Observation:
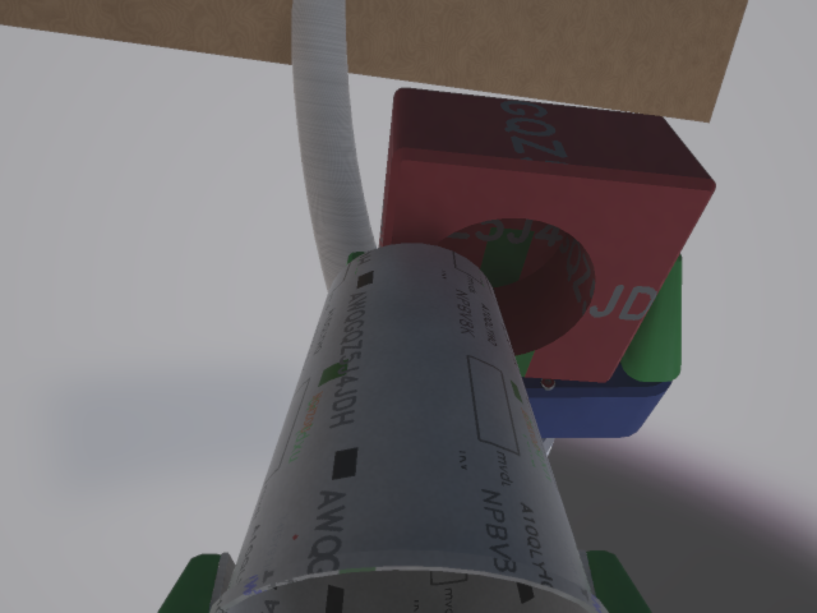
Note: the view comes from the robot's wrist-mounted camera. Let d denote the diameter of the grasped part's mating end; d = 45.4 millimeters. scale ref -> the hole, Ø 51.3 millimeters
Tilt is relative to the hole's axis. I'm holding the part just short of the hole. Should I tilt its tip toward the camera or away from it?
Toward the camera.
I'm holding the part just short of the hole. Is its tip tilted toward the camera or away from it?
Away from the camera.
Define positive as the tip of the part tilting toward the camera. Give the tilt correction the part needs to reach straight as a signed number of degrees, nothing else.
2
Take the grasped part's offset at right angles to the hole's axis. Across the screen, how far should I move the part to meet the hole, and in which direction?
24.6 mm to the right
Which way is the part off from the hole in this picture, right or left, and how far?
Left, 24.6 mm
